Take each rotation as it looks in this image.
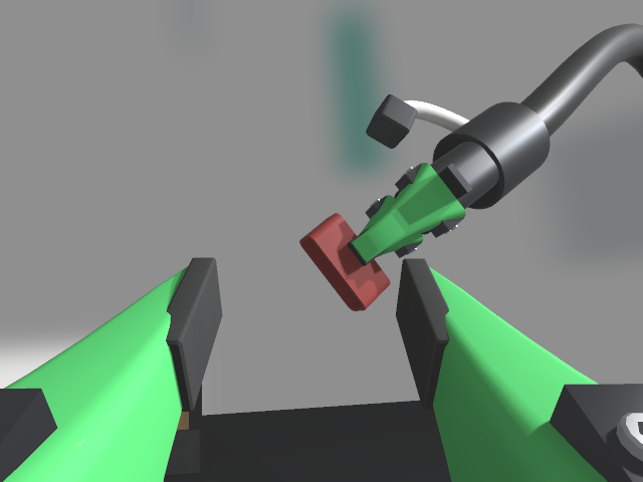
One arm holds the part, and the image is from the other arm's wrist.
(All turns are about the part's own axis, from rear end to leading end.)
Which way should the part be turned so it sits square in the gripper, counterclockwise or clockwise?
Counterclockwise
